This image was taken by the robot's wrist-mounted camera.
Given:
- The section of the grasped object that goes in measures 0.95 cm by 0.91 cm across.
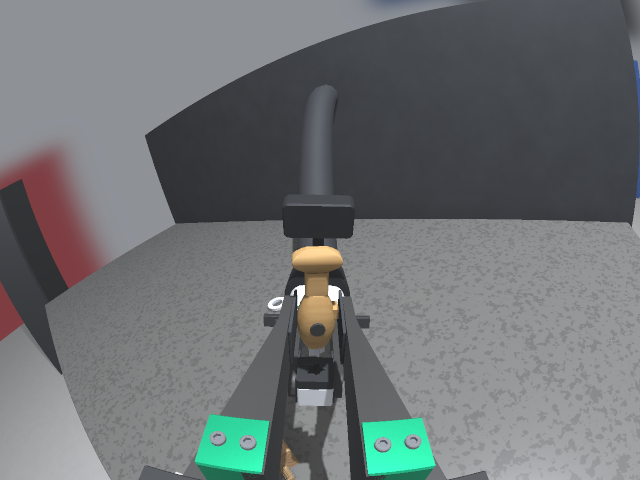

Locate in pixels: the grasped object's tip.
(315, 352)

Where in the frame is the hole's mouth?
(315, 368)

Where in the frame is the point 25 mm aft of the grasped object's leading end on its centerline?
(316, 317)

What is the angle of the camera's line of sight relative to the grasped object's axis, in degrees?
47

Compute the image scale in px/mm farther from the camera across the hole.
1.2

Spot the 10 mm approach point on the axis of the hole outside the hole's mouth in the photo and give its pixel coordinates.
(315, 356)

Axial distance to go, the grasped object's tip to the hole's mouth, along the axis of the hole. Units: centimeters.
1.15 cm

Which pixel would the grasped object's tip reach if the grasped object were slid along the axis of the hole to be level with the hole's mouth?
(315, 366)

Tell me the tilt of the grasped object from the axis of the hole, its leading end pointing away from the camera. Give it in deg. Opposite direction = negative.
0

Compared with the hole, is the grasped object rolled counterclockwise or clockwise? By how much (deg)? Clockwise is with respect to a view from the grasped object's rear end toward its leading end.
6° counterclockwise

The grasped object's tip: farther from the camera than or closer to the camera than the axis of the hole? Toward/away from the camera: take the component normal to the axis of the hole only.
farther

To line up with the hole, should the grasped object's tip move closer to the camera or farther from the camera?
closer
